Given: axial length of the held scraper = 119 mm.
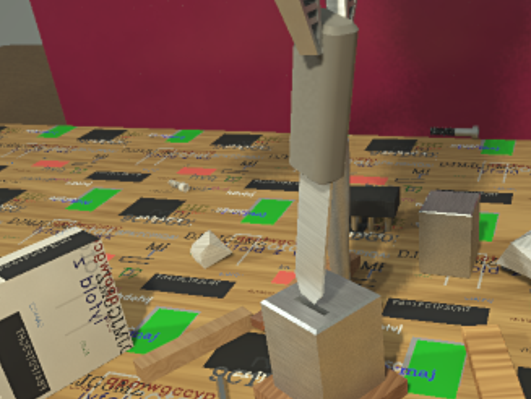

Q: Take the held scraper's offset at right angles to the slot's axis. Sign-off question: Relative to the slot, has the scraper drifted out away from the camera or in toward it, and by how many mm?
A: Out away from the camera, 2.0 mm
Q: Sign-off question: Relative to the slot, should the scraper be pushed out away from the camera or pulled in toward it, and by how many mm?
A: In toward the camera, 2.0 mm
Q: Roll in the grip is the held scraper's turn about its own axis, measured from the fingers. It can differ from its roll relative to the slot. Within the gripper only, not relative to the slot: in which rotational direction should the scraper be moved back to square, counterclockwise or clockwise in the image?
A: Counterclockwise
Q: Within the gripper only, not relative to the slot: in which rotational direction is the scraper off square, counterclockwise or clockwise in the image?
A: Clockwise
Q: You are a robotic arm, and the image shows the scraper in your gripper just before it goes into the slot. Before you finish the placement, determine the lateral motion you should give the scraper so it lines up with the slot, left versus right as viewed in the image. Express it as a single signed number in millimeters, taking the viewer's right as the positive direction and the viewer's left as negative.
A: +1.1 mm
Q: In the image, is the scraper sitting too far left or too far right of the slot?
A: Left
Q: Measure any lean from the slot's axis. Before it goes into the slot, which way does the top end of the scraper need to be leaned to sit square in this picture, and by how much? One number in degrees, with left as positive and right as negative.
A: 8°
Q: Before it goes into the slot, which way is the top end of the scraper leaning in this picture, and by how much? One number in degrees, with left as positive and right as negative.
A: -8°
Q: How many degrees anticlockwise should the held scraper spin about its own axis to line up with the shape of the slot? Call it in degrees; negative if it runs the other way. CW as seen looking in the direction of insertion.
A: 3
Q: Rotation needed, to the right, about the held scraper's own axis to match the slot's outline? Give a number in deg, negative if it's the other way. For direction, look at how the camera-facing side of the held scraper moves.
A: 3
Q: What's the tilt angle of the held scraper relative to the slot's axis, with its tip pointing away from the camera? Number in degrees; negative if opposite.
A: 9
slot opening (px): x=311, y=305
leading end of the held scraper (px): x=308, y=298
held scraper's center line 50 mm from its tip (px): x=314, y=200
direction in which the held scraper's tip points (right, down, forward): [-0.09, 0.77, 0.63]
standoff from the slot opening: 2.7 mm
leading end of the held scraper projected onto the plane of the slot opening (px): x=308, y=303
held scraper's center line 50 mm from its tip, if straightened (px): x=295, y=192
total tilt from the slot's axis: 12 deg
